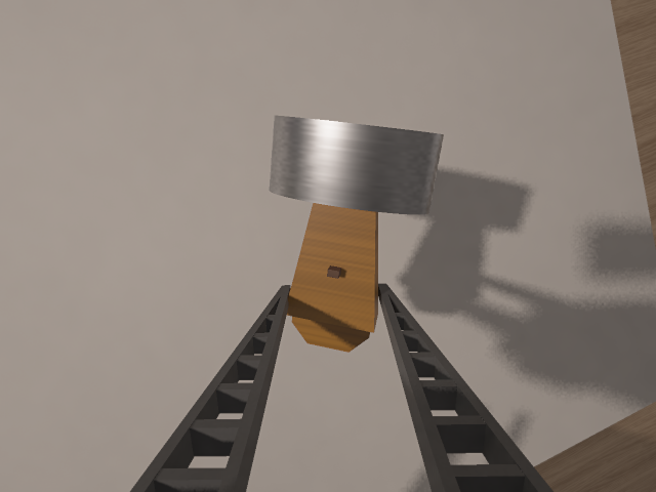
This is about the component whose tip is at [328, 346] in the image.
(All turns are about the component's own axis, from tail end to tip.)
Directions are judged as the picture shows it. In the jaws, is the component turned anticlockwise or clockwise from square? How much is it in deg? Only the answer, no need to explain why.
Clockwise, 12 deg
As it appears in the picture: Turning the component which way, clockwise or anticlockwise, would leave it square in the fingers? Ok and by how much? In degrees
Anticlockwise, 12 deg
